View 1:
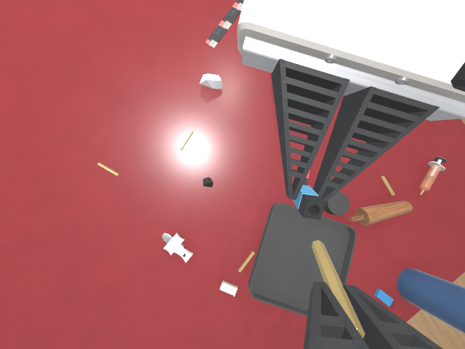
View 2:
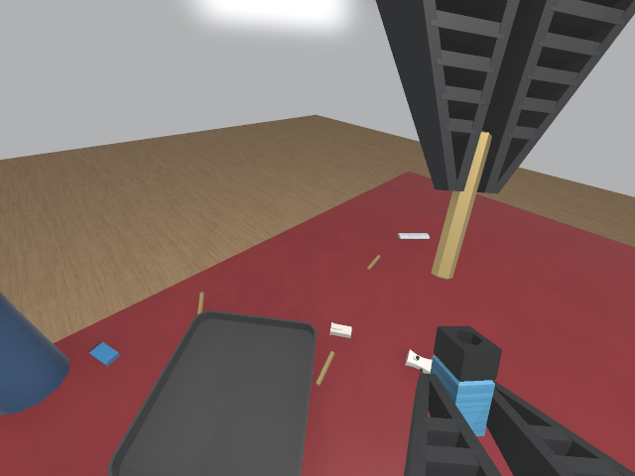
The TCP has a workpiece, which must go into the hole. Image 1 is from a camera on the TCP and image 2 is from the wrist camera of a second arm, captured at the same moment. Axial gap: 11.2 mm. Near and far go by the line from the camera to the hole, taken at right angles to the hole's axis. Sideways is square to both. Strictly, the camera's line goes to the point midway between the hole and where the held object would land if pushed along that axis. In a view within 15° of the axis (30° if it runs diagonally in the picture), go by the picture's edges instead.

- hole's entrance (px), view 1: (313, 210)
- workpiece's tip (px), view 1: (317, 244)
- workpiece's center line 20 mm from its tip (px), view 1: (331, 279)
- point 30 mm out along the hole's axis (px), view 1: (345, 252)
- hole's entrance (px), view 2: (467, 337)
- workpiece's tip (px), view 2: (441, 276)
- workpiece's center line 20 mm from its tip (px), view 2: (460, 205)
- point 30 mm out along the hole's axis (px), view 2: (489, 213)
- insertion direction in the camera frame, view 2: [-0.06, 0.98, 0.18]
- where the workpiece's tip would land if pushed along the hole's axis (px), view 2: (435, 313)
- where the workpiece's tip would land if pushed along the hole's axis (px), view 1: (308, 230)
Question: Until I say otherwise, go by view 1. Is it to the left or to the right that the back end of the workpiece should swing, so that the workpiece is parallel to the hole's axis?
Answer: right
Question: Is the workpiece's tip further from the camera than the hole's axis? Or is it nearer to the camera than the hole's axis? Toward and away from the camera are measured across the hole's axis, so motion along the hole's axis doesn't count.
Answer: further
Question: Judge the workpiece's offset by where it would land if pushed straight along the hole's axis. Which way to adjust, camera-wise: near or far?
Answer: Near.
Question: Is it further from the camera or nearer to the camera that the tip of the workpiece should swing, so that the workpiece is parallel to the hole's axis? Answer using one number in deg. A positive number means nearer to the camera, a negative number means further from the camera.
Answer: 5
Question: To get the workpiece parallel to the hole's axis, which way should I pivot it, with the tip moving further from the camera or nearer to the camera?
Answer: nearer
